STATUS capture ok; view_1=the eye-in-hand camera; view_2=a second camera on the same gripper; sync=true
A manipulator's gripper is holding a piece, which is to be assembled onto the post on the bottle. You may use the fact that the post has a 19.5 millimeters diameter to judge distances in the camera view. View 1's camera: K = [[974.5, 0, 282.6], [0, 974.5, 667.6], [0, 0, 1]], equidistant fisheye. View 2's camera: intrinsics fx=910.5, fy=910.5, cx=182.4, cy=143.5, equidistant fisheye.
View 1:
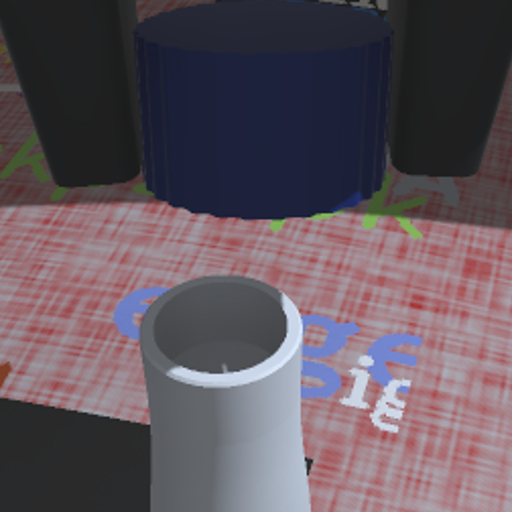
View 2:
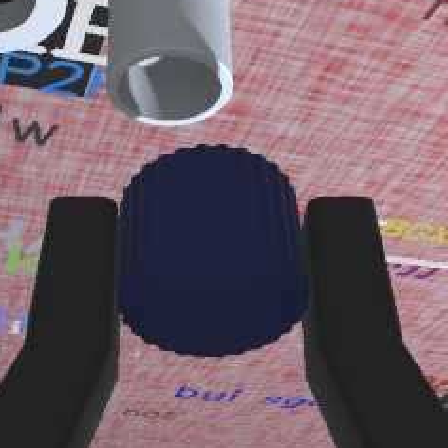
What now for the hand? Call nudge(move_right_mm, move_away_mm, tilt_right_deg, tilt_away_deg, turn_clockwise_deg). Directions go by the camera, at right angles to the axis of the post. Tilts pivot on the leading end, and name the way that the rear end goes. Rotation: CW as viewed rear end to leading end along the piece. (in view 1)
nudge(-5.2, -0.5, 0, -13, 0)
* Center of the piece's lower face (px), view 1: (264, 172)
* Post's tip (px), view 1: (220, 325)
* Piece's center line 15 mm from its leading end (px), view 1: (264, 35)
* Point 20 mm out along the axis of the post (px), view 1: (213, 191)
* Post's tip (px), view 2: (169, 89)
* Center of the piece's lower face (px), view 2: (208, 210)
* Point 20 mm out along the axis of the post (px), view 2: (171, 201)
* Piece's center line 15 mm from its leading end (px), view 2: (213, 294)
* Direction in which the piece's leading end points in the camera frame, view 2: [-0.02, -0.66, 0.75]
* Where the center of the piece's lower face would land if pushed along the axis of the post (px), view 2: (203, 87)
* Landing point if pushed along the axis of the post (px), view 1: (264, 321)
